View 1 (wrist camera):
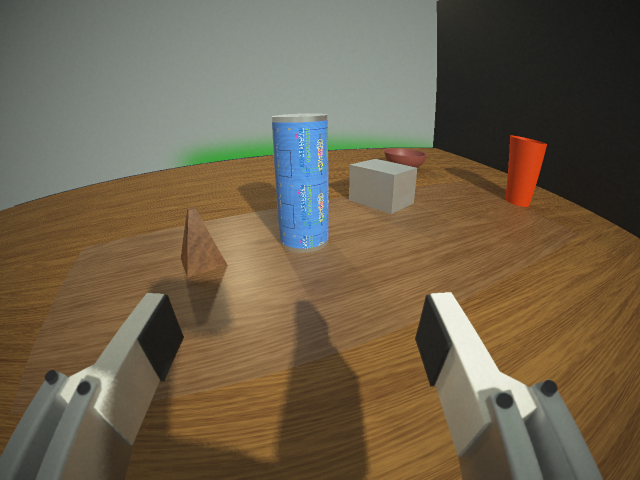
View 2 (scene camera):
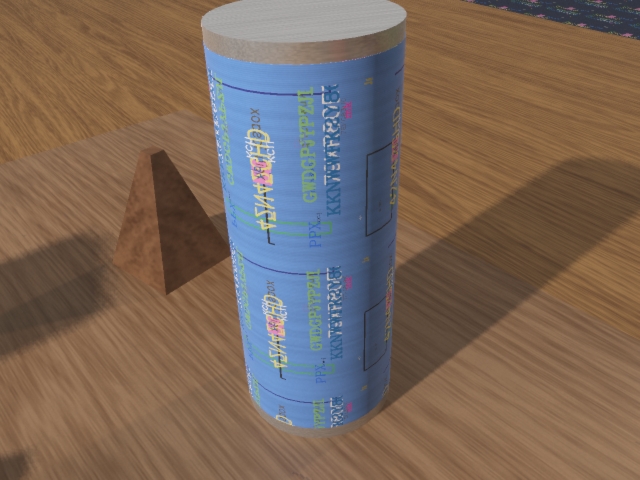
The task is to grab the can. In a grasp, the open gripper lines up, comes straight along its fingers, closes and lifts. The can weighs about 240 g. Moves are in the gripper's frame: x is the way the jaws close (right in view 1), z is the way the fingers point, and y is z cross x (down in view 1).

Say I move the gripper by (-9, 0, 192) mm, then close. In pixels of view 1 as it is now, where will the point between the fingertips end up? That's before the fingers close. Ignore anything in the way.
(300, 175)

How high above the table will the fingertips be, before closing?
79 mm

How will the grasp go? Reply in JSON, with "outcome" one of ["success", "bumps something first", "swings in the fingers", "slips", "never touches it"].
{"outcome": "slips"}

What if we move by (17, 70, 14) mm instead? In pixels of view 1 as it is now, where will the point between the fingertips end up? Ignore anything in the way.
(335, 396)

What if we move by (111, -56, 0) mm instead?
(595, 177)

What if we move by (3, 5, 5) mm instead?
(303, 321)

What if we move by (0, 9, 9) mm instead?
(296, 323)

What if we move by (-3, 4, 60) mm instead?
(297, 247)

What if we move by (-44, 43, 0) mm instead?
(208, 384)

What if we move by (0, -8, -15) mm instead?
(288, 338)
